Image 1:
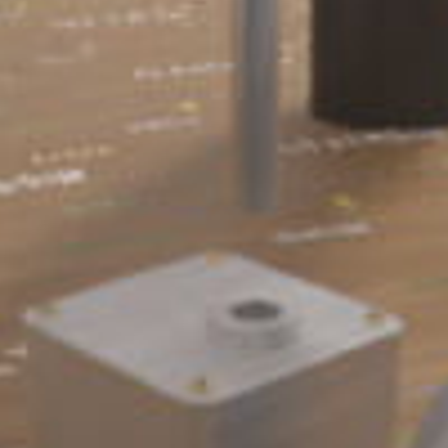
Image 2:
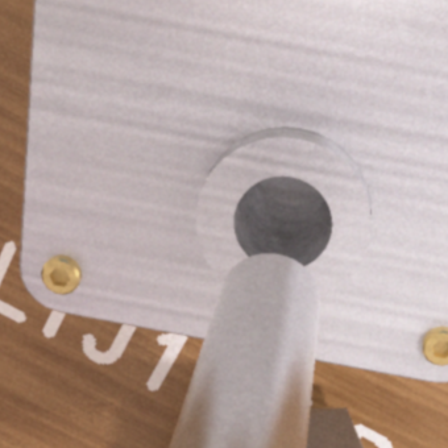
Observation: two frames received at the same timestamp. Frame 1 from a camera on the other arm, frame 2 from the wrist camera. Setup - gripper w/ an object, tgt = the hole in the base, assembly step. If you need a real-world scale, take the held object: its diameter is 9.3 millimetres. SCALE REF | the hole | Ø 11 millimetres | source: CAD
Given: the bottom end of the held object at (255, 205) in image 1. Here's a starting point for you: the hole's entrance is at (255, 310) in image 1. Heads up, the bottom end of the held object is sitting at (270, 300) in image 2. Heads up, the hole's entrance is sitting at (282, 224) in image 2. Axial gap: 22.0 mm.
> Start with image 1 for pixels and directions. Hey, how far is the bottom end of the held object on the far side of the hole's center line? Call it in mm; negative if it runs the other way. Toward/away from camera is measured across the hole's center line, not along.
0.5

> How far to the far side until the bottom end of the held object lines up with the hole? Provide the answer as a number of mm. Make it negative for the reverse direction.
-0.5
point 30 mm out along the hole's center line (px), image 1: (255, 166)
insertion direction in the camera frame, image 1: [-0.01, 0.87, 0.50]
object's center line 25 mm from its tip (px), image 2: (240, 442)
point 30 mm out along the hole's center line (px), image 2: (257, 341)
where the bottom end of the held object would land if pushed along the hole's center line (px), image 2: (286, 221)
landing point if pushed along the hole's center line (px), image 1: (255, 309)
